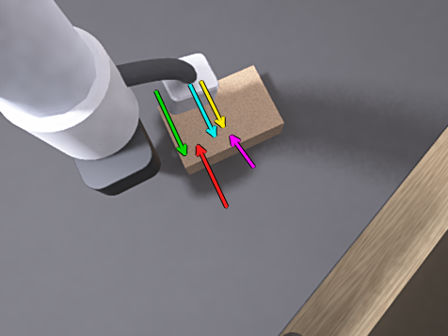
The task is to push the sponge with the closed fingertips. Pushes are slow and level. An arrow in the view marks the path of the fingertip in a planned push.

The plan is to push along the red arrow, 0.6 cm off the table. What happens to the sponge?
It slides, and turns clockwise by about 25° (seen from above).

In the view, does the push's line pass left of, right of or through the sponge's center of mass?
Left of it

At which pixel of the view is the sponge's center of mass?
(221, 120)

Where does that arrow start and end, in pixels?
From (226, 206) to (198, 146)
